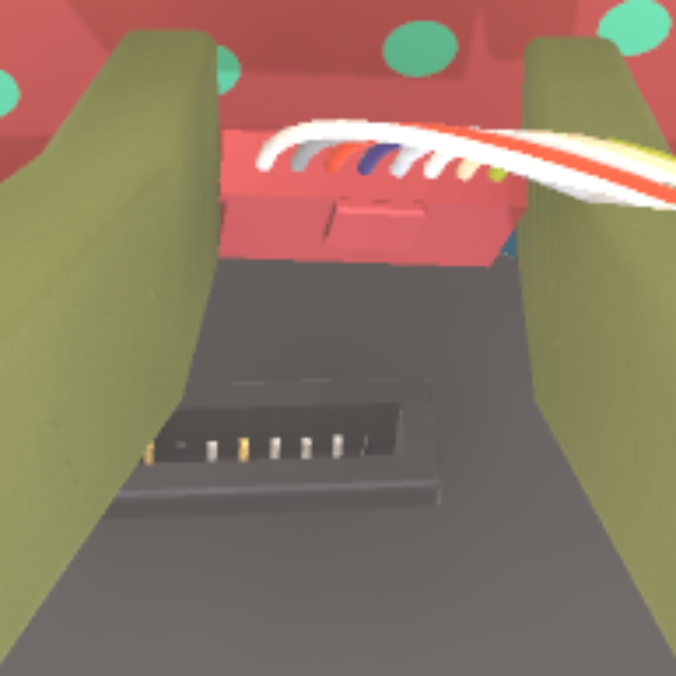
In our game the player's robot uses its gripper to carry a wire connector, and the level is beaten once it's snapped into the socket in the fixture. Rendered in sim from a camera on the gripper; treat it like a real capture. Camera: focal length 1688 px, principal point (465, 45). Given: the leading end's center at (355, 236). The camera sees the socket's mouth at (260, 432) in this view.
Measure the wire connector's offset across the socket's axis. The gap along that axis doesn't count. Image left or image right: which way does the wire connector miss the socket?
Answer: Image right
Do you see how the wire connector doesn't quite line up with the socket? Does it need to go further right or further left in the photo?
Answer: It needs to go further left.
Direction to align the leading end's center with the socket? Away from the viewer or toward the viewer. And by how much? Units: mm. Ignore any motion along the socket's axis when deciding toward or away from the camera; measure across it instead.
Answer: 17.2 mm toward
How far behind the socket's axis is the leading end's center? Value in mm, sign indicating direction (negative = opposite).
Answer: 17.2
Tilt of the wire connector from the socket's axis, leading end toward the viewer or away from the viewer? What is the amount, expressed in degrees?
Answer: 23° away
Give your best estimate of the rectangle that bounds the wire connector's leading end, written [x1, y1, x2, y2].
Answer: [217, 204, 488, 268]
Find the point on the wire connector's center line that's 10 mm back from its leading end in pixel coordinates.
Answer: (368, 202)
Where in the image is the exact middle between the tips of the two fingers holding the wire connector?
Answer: (370, 149)
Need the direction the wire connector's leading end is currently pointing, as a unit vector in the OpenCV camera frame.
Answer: [-0.18, 0.42, 0.89]
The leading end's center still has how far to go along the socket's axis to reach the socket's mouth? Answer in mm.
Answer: 9.7 mm
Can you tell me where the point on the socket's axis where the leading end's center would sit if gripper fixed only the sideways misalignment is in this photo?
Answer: (264, 369)
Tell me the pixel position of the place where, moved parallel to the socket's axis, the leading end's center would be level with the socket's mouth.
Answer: (348, 299)
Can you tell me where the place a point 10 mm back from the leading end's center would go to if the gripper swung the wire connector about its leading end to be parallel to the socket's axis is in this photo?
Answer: (362, 166)
